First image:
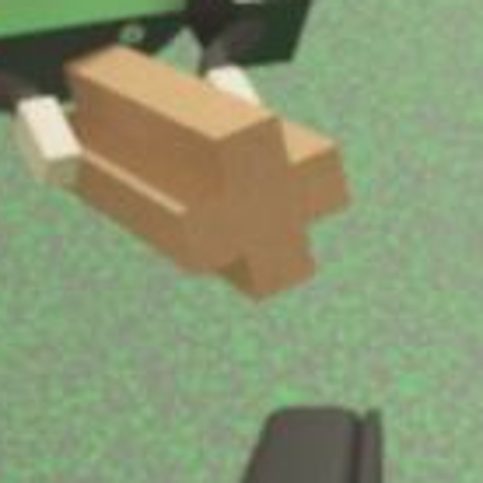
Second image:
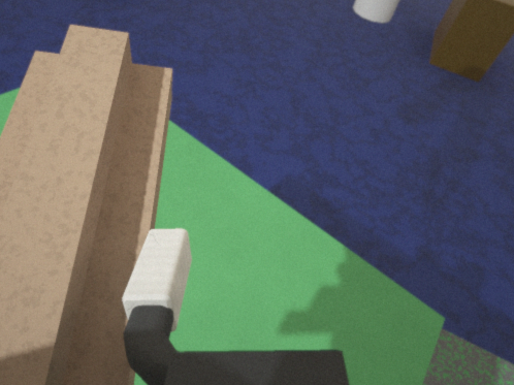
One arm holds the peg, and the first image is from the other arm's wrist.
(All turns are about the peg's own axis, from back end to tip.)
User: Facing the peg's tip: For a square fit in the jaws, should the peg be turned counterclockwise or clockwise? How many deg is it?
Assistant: clockwise, 13.0 degrees
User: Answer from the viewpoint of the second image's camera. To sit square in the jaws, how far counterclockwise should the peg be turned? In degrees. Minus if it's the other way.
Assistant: 13.0
